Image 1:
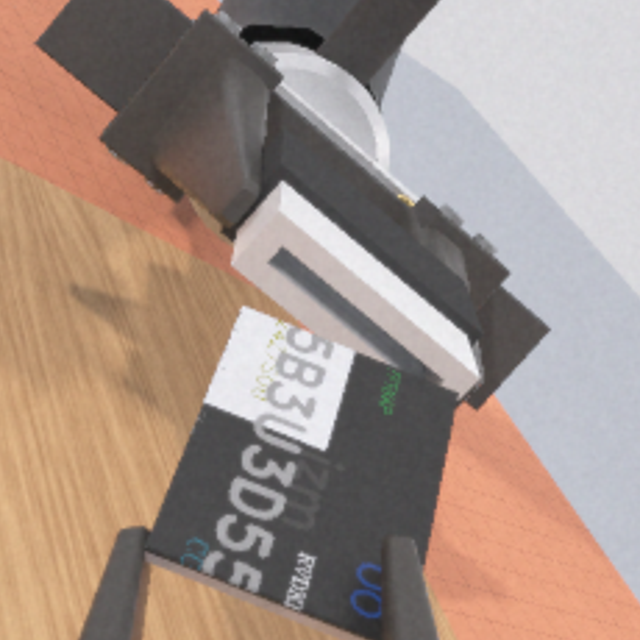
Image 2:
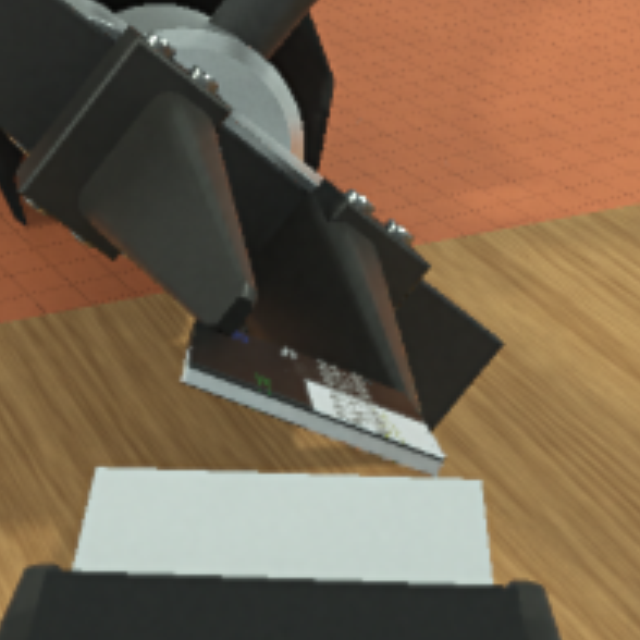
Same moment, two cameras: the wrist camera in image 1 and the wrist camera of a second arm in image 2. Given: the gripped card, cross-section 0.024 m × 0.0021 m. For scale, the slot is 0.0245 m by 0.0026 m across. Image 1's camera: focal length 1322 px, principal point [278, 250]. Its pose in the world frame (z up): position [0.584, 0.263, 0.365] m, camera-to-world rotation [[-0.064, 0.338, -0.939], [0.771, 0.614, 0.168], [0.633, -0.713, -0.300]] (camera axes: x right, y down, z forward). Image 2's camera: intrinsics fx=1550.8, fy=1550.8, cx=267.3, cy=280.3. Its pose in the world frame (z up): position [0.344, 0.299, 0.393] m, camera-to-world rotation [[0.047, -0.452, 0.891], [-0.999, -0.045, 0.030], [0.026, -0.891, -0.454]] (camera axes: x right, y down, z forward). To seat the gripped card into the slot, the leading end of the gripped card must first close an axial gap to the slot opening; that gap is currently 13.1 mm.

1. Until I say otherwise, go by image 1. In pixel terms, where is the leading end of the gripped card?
[348, 354]

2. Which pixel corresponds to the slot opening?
[357, 322]

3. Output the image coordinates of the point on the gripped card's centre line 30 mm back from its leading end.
[278, 587]

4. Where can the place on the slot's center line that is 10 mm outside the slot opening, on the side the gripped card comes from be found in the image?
[360, 354]

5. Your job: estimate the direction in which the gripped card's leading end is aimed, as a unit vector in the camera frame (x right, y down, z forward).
[0.24, -0.61, 0.76]

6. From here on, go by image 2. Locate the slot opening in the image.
[287, 515]

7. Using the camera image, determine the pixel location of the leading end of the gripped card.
[314, 420]

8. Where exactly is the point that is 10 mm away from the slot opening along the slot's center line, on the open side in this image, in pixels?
[291, 440]

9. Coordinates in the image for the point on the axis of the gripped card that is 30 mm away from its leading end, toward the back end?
[298, 365]

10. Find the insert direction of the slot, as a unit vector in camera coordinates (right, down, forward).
[-0.05, 0.51, -0.86]

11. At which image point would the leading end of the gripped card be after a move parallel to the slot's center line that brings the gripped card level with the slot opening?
[310, 515]

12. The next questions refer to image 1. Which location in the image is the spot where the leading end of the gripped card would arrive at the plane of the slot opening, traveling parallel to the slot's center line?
[344, 312]

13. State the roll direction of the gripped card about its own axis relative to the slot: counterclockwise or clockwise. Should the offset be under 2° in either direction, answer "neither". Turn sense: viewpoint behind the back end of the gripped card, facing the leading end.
counterclockwise

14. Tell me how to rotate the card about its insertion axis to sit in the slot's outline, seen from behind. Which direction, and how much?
Clockwise, 21 degrees

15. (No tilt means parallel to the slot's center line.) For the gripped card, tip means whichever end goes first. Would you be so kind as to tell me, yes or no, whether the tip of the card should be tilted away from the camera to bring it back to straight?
Yes

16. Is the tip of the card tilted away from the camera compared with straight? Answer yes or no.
no

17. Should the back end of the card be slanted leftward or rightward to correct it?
It should be slanted rightward.

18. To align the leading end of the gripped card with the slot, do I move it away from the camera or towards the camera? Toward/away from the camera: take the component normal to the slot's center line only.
away

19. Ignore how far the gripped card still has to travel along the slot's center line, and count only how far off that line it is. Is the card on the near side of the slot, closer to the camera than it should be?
Yes

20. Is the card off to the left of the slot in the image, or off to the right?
It's off to the left.

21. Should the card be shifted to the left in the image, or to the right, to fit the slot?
It should be shifted to the right.

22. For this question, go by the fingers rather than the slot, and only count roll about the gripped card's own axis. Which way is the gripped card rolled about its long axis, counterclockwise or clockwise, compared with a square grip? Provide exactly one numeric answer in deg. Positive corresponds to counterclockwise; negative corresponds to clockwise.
-17

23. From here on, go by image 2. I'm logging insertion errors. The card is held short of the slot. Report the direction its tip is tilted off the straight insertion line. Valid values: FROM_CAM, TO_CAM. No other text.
TO_CAM

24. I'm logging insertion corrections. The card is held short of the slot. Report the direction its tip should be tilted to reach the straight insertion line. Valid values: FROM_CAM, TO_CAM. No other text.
FROM_CAM
